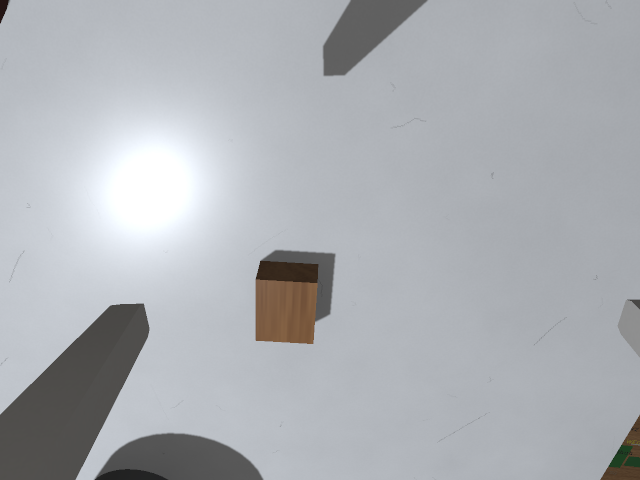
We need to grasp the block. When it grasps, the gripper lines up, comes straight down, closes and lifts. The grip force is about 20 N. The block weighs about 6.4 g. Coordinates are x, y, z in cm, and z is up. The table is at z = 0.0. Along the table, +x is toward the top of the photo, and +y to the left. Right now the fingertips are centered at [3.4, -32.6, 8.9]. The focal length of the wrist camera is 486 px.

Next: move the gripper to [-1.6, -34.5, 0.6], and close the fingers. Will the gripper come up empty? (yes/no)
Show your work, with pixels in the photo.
Open fingertips: [278, 293] and [524, 291]
Their height above the table: 0.6 cm
Way in: a finger hits the block at [277, 313].
Answer: yes

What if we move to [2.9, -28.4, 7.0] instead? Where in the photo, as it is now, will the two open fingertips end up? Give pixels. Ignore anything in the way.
[12, 285] and [404, 282]

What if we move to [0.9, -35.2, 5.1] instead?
[284, 311] and [616, 308]

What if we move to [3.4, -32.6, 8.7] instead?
[150, 313] and [615, 309]

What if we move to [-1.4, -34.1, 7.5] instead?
[242, 422] and [597, 422]
